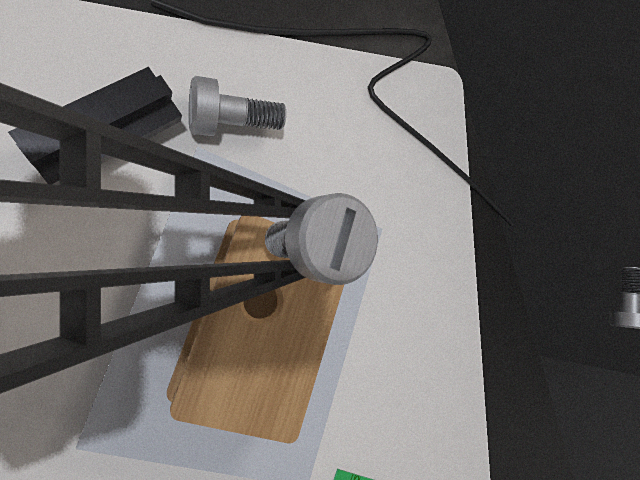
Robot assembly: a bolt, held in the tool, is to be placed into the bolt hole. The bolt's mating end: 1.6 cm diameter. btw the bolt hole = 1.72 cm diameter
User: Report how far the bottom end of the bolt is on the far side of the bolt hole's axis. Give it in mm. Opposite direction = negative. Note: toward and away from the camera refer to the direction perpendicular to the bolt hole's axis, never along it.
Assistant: +2.7
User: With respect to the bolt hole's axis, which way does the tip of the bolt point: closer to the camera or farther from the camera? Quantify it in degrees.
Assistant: closer, 5°
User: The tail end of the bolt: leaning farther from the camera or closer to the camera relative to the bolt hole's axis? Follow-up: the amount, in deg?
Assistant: farther, 5°
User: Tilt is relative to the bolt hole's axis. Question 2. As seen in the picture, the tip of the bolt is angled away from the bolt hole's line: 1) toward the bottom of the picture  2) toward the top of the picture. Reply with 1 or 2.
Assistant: 2
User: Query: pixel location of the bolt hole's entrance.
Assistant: (262, 301)
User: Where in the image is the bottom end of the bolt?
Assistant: (281, 239)
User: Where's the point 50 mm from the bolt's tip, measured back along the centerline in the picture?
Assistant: (340, 239)
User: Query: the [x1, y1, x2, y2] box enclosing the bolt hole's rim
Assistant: [244, 283, 279, 319]
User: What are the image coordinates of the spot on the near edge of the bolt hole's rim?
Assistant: (244, 301)
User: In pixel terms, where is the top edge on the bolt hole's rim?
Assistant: (262, 282)
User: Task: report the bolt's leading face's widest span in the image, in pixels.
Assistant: 33 px
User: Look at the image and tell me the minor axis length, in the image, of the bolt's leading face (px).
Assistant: 30 px
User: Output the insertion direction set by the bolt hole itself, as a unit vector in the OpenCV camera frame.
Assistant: [-0.39, 0.07, 0.92]
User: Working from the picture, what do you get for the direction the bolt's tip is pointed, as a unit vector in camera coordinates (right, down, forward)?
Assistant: [-0.47, 0.00, 0.88]
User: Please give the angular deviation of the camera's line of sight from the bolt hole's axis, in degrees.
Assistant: 16°
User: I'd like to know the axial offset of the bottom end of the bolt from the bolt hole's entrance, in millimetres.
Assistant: 20.9 mm
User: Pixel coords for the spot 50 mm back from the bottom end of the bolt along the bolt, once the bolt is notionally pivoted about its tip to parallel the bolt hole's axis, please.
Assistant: (328, 227)
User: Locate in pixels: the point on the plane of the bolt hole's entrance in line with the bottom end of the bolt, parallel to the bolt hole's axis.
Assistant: (267, 242)
